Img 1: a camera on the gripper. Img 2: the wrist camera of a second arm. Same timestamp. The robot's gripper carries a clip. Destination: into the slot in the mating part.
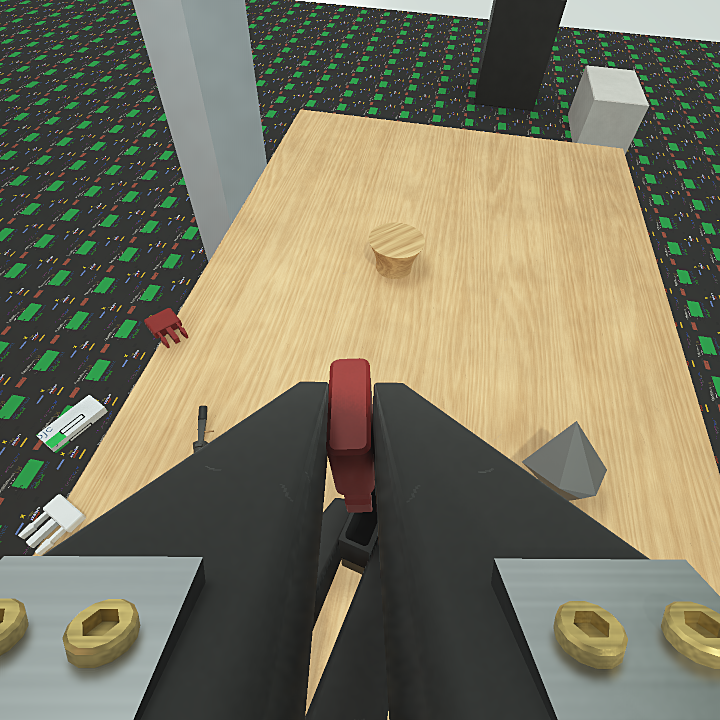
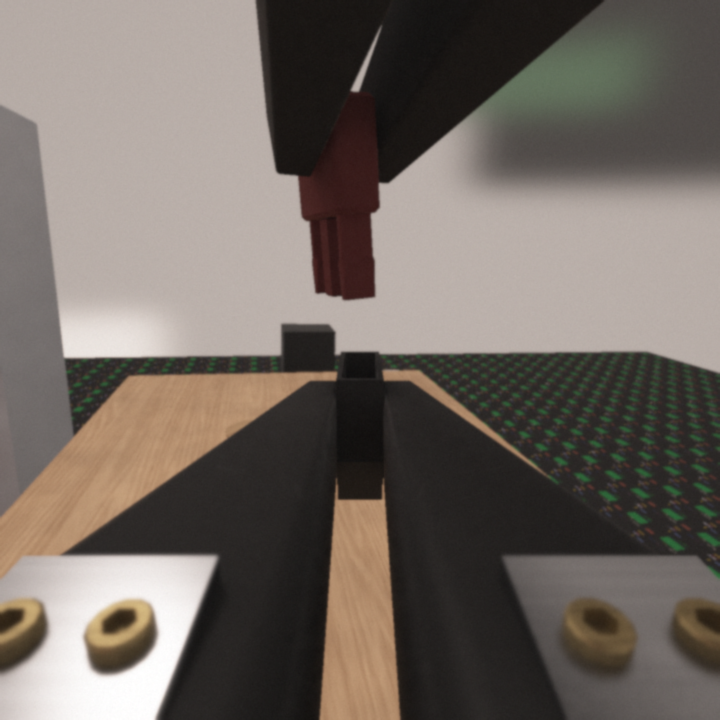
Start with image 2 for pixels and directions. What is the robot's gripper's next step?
Tilt the clip's tail end 3° right, pivoting on its tip. Twist it 23° clockwise, as seen from its tail end. Move the clip 4 mm right and 1 mm closer to the camera. Then slide it straight in.
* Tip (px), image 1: (359, 477)
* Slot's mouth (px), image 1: (370, 506)
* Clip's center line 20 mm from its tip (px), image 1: (355, 444)
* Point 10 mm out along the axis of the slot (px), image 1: (370, 494)
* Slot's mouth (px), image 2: (359, 364)
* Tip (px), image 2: (343, 295)
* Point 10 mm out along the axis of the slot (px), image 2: (359, 324)
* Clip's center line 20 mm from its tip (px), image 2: (337, 208)
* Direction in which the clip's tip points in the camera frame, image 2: [0.06, 0.97, 0.25]
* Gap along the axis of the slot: 17 mm
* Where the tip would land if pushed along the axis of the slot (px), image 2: (343, 363)
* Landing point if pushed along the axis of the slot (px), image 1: (360, 499)
